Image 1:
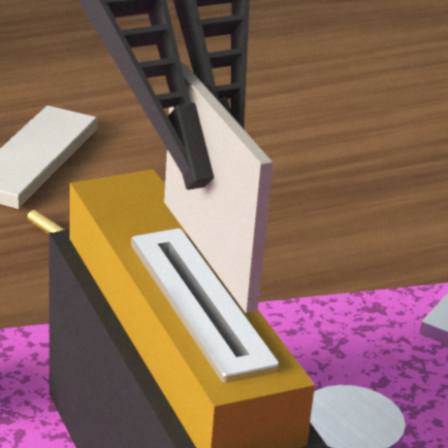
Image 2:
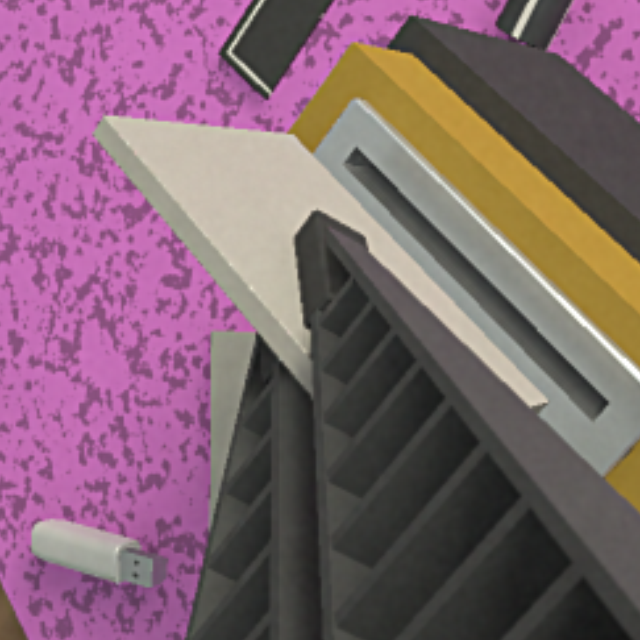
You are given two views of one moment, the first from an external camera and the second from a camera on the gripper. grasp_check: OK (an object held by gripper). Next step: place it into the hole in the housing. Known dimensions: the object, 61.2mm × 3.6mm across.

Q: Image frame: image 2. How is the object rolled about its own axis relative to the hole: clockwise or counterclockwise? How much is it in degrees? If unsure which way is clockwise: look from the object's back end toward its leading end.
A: 0°
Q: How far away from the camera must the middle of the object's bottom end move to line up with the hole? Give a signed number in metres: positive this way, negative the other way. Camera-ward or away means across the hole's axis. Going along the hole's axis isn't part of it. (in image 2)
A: -0.0020
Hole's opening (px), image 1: [200, 296]
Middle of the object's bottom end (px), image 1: [208, 254]
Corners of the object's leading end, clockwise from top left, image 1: [164, 202], [175, 201], [257, 311], [245, 313]
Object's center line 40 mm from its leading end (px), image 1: [217, 133]
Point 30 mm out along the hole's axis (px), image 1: [207, 211]
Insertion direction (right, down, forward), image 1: [-0.01, 0.82, 0.57]
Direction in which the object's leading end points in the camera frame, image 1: [-0.01, 0.82, 0.57]
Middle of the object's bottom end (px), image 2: [405, 266]
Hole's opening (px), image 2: [466, 274]
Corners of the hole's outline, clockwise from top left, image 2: [356, 146], [610, 402], [592, 422], [342, 164]
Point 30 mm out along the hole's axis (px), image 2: [374, 280]
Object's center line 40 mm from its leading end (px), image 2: [257, 273]
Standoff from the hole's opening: 0.0169 m
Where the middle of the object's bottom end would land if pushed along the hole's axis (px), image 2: [454, 263]
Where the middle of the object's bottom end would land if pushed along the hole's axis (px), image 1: [204, 301]
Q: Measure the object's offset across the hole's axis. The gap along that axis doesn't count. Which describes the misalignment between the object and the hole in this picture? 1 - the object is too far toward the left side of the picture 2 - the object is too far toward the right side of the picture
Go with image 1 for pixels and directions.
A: 2
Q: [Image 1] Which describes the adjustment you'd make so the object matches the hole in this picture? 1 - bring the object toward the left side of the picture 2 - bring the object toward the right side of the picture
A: 1
